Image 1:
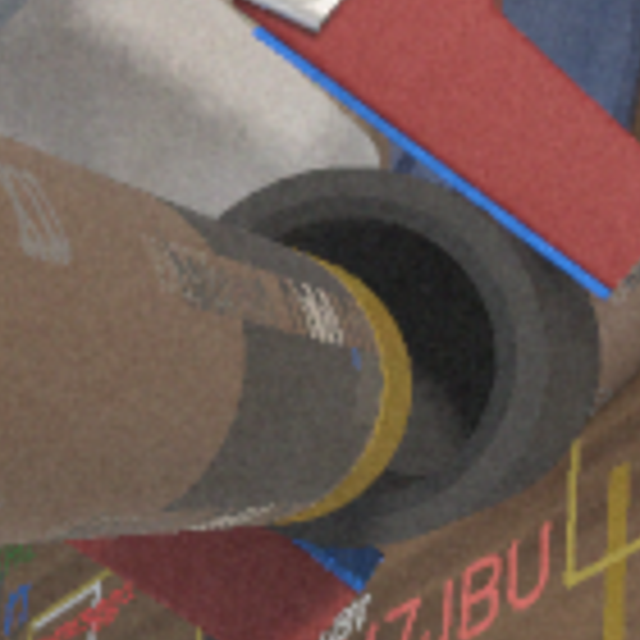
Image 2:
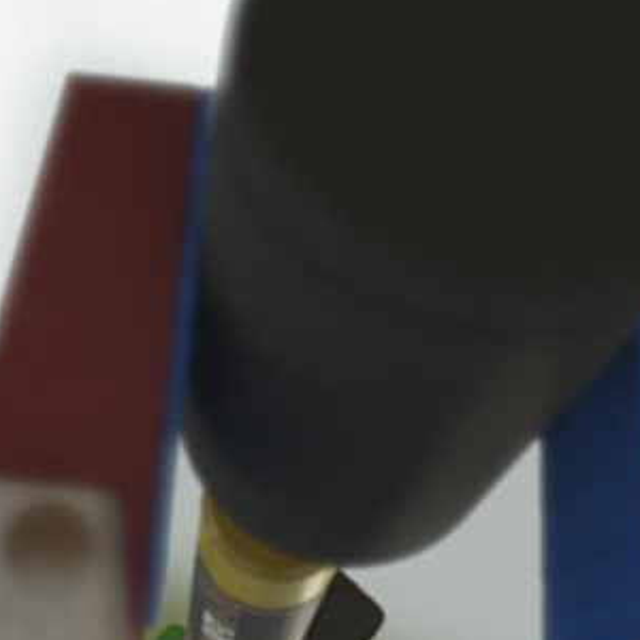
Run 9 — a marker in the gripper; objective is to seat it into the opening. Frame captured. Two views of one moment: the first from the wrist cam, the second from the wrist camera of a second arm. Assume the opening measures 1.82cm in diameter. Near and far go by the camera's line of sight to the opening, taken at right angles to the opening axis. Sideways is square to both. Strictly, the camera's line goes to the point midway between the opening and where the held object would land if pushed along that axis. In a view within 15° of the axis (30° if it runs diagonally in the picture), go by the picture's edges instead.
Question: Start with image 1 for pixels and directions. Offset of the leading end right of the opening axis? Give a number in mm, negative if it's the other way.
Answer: 0.3
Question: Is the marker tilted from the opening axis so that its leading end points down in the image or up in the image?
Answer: Down
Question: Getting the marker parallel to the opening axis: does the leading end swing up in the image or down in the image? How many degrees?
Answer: Up, 2°
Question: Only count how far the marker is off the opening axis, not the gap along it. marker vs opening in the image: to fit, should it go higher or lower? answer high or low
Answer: high
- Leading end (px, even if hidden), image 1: (274, 387)
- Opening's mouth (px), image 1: (347, 357)
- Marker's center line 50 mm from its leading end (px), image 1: (72, 358)
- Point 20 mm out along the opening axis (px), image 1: (295, 358)
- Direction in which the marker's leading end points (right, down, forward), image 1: [0.39, 0.04, 0.92]
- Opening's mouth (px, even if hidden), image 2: (337, 408)
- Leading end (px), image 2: (279, 502)
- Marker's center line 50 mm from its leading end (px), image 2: (244, 624)
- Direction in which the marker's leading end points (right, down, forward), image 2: [0.00, -0.48, -0.88]
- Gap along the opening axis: 28.6 mm
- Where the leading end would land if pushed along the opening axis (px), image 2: (324, 391)
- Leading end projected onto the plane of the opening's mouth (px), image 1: (351, 382)
